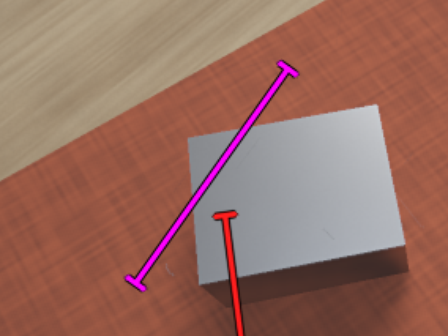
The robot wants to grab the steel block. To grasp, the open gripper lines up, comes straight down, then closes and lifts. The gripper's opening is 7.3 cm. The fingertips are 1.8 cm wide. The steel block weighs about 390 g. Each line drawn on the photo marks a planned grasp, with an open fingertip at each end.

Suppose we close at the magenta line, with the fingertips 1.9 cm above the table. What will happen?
It slips out as the fingers close.
